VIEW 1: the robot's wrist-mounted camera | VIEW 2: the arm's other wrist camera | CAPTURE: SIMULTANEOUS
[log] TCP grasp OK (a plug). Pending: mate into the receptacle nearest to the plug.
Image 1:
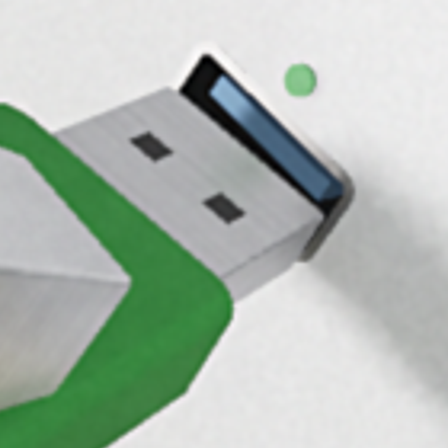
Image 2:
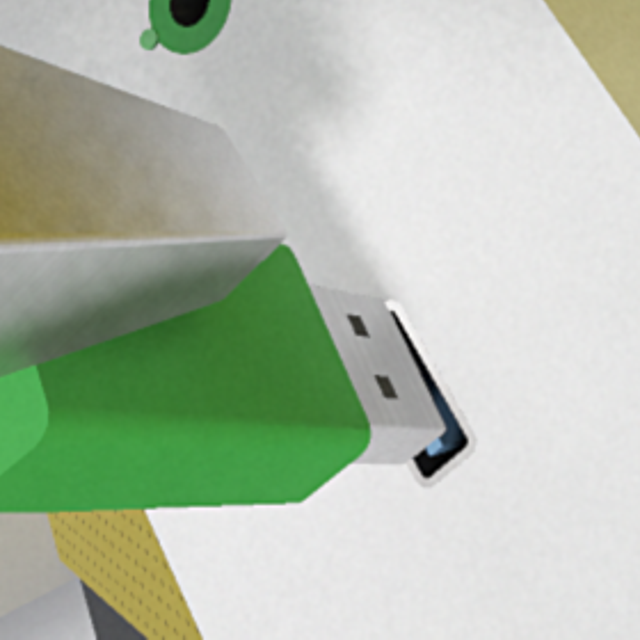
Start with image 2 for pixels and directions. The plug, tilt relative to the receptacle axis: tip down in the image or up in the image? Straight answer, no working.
down
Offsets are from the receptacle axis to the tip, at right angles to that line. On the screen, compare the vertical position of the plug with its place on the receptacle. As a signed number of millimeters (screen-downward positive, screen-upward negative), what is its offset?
-1.2 mm
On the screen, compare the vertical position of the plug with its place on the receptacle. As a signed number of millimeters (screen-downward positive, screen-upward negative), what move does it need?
+1.2 mm
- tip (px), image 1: (230, 176)
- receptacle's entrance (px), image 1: (253, 150)
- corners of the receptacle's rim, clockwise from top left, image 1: (206, 47), (349, 189), (301, 255), (161, 113)
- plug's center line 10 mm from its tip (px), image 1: (118, 233)
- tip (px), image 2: (393, 379)
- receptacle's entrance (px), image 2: (408, 392)
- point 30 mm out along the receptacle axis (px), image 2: (98, 467)
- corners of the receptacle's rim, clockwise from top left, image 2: (349, 344), (392, 305), (471, 443), (425, 482)
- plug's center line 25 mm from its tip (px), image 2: (152, 353)
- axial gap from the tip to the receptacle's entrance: 2.3 mm
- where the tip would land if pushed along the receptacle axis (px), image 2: (411, 375)
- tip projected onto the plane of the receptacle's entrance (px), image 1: (254, 172)
